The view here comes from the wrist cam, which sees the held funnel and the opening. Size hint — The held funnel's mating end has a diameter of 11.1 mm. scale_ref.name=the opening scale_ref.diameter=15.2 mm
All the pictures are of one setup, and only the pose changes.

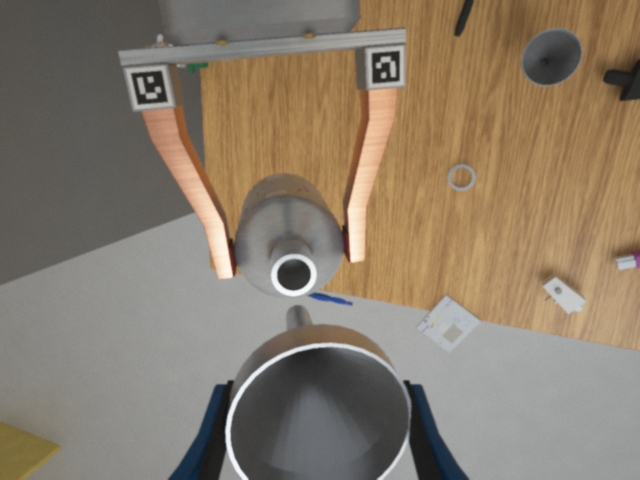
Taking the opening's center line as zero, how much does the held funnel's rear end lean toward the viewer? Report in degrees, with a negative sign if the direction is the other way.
4
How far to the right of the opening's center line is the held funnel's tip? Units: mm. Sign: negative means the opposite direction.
-1.1
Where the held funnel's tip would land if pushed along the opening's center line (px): (293, 291)

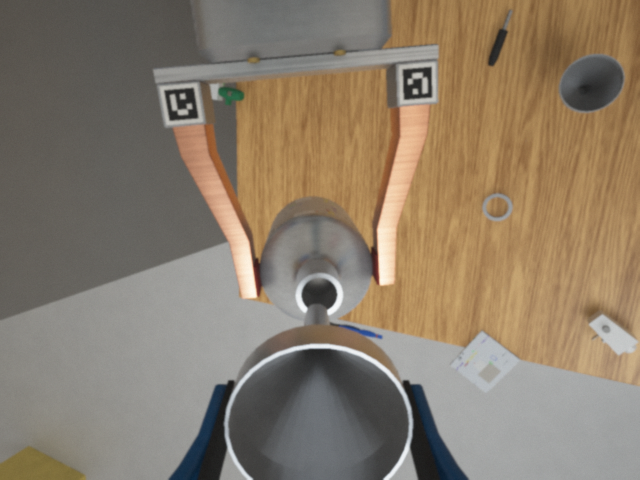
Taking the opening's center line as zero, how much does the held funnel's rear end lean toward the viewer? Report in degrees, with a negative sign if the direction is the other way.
-1
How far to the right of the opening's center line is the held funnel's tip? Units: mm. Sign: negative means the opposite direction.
-1.8
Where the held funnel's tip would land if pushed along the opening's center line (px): (315, 303)

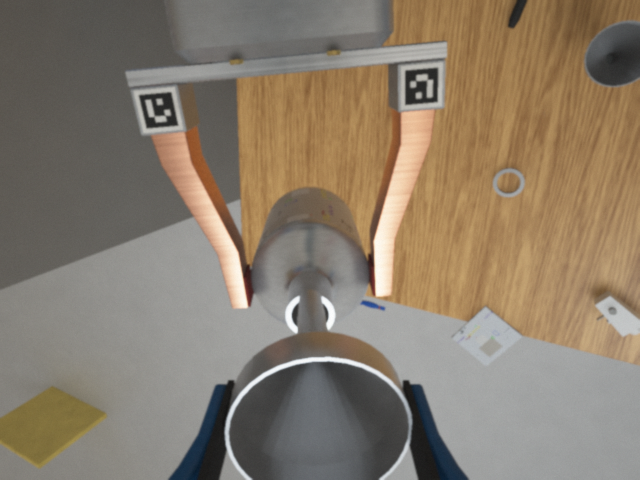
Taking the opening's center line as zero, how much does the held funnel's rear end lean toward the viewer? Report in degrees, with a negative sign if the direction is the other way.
-1
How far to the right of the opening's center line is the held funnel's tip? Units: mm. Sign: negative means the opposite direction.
0.1
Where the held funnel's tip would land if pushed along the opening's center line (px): (310, 297)

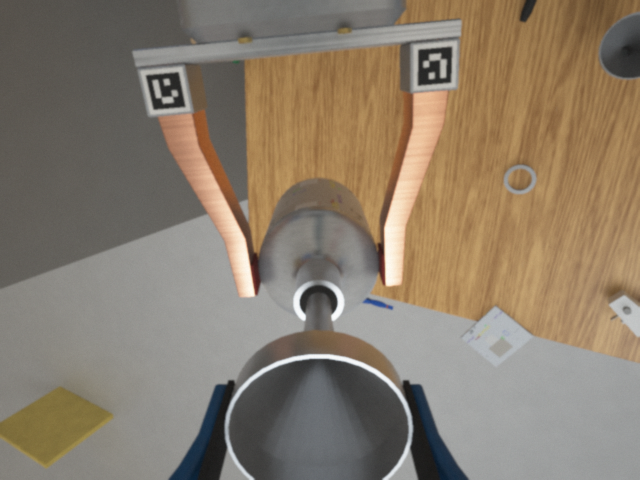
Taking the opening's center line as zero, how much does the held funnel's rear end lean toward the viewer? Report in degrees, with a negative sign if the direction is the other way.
0
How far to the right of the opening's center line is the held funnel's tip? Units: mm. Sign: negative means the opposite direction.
0.0
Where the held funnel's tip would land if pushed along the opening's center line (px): (318, 302)

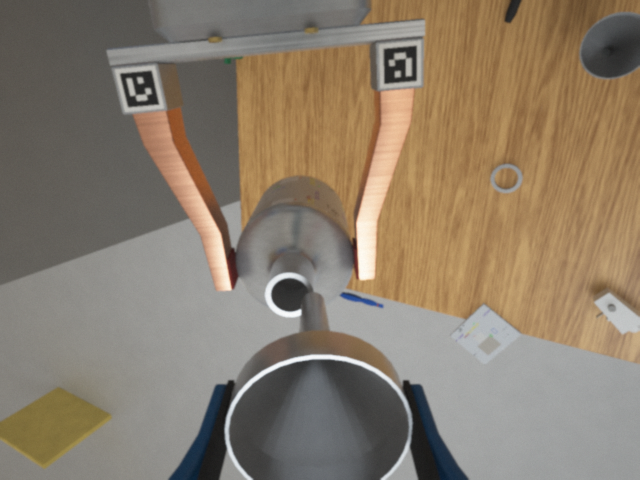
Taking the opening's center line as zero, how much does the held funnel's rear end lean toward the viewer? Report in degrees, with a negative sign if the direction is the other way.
0
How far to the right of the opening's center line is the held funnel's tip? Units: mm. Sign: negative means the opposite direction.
9.2
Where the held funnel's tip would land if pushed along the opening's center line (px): (313, 296)

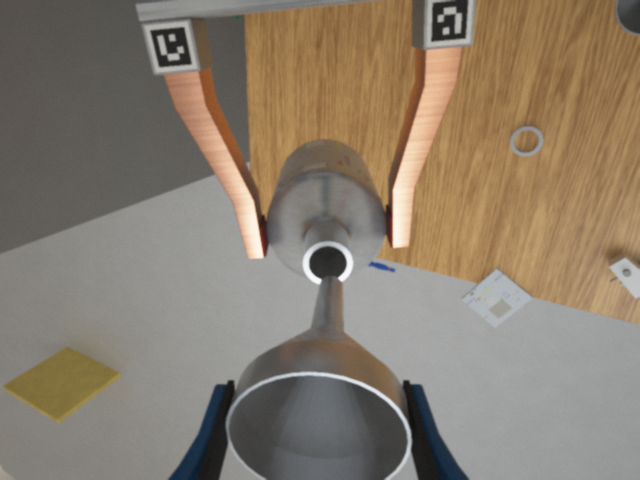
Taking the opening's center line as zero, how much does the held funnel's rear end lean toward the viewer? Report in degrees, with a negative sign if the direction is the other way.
-3
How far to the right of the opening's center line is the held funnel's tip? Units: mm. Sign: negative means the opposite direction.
0.9
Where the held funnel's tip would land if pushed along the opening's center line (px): (330, 274)

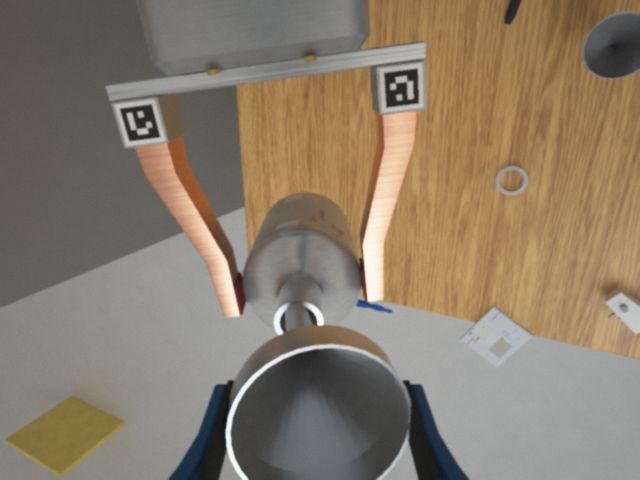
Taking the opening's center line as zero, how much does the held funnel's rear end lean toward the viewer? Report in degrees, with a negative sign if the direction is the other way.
6
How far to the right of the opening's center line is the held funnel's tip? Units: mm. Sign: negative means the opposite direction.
-1.2
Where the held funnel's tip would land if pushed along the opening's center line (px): (296, 312)

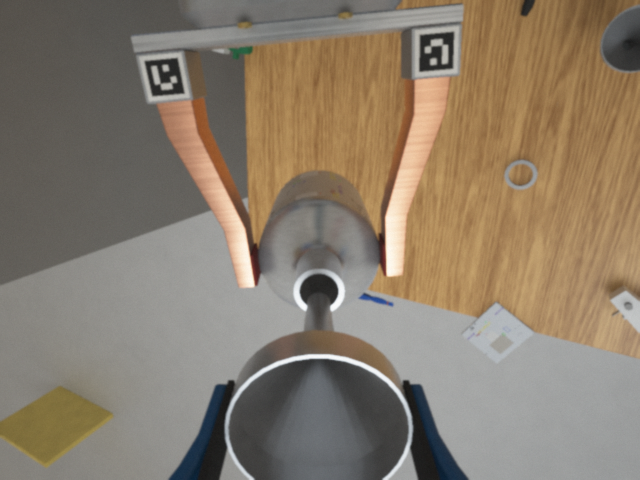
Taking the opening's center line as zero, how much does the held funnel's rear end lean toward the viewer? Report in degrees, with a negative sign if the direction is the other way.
0
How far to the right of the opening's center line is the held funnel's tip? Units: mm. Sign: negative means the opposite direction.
-0.2
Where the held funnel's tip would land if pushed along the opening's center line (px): (318, 302)
